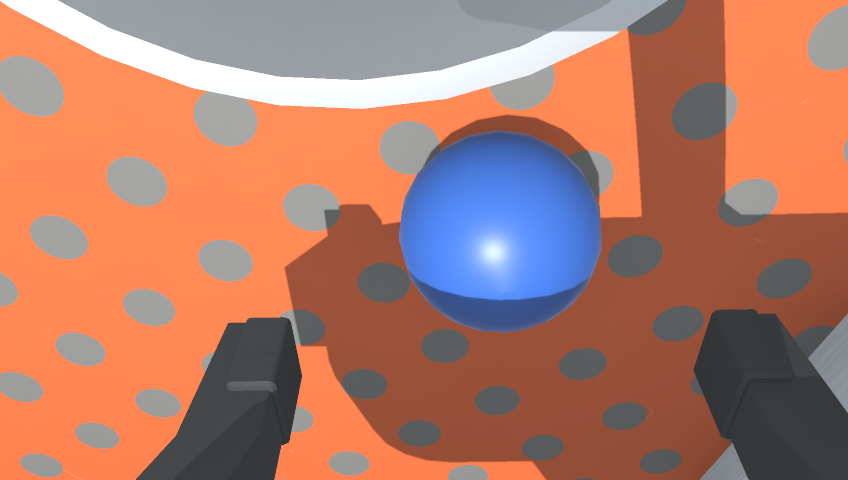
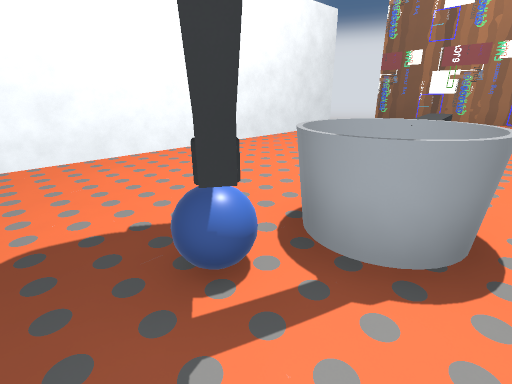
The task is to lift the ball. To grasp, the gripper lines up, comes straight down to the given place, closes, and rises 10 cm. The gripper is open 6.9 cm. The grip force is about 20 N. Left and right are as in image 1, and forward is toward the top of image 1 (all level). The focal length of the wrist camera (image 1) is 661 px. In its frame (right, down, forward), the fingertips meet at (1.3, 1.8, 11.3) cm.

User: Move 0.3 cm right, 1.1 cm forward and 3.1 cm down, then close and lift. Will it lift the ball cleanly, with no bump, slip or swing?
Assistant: Yes.

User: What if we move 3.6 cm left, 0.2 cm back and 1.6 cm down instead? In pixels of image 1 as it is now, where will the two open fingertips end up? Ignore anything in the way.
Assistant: (123, 292) and (482, 286)

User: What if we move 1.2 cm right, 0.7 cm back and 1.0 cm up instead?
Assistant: (362, 421) and (781, 415)

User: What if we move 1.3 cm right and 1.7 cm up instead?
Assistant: (362, 431) and (823, 425)

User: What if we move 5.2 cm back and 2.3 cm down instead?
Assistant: (336, 426) and (616, 422)

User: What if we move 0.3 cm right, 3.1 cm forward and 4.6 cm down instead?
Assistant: (329, 69) and (679, 60)
